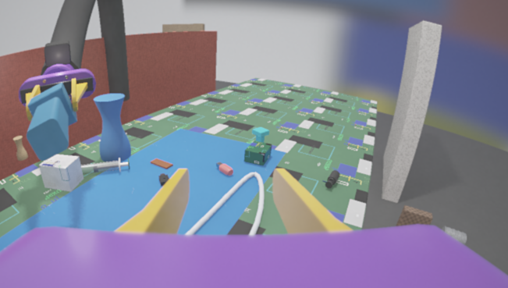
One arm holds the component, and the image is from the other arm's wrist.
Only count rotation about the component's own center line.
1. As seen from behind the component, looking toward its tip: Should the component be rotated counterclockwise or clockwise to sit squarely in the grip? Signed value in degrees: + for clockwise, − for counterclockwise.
-17
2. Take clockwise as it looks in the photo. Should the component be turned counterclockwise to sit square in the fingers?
no
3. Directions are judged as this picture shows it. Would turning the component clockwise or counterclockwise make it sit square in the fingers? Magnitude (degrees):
clockwise, 17°
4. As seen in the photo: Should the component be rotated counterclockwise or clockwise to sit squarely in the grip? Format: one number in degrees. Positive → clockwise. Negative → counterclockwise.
17
